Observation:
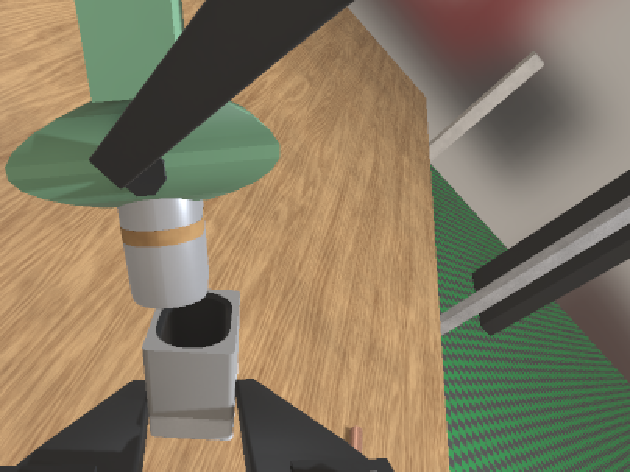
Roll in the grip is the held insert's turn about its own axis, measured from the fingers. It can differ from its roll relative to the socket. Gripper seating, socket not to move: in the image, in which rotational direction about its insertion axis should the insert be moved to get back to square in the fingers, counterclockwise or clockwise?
Clockwise

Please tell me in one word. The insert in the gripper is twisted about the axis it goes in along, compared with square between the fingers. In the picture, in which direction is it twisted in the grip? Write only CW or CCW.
CCW

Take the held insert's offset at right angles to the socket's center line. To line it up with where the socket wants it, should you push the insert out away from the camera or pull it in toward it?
Push out

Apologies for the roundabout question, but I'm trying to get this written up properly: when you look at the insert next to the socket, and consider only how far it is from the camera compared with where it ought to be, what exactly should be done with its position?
Move it farther from the camera

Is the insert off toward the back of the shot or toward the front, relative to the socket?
Toward the front

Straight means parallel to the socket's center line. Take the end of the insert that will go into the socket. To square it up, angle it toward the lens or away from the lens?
Away from the lens

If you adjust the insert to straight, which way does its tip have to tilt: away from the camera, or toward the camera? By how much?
Away from the camera, 6 degrees

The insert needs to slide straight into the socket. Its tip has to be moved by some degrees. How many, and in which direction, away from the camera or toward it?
6 degrees, away from the camera.

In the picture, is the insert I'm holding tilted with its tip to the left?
No

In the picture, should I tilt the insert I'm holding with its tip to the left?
Yes

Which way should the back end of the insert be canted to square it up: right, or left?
It should be canted right.

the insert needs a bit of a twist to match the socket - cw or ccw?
cw

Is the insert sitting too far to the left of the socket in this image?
Yes

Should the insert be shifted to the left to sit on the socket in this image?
No

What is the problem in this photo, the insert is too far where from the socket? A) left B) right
A
